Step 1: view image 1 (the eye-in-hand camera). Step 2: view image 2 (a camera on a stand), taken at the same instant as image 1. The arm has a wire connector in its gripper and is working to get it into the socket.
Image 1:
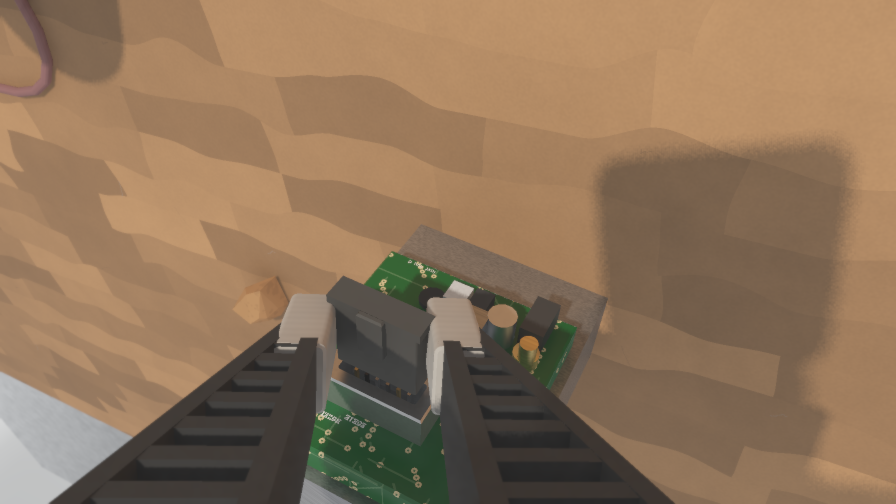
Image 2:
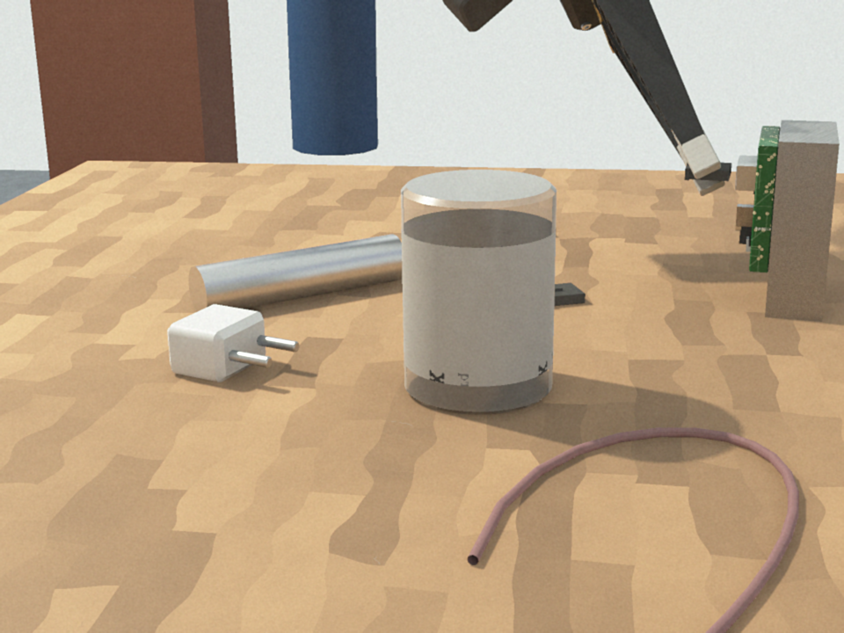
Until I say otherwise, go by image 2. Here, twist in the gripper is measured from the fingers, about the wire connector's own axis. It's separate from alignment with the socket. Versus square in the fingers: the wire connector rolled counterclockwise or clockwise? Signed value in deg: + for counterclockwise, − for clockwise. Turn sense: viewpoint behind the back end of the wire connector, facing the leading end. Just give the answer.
-30.0
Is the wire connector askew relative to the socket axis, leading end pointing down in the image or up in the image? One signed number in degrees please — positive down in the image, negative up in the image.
0.2
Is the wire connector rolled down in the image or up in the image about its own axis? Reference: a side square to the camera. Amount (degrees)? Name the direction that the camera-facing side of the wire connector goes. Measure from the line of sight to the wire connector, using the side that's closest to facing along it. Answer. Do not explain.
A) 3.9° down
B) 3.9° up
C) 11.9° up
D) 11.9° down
D
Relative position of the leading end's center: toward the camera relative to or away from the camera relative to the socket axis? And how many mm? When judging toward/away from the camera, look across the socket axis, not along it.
Away, 0.1 mm
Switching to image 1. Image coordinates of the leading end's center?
(382, 368)
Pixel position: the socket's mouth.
(382, 376)
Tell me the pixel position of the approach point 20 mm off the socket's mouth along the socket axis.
(379, 312)
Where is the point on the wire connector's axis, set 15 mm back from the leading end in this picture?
(380, 320)
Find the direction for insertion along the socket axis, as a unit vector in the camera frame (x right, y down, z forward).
[-0.05, 0.70, 0.72]
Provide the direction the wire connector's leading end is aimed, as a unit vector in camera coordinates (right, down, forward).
[-0.06, 0.69, 0.72]
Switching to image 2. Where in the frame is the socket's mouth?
(737, 172)
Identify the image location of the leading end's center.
(730, 172)
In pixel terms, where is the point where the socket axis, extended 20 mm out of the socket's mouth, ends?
(691, 170)
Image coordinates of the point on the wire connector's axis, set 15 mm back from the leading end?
(696, 170)
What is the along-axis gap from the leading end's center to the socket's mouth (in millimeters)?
2.9 mm
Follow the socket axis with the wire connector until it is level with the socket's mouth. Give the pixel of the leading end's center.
(737, 172)
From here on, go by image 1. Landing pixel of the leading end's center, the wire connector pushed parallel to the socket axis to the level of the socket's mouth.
(382, 376)
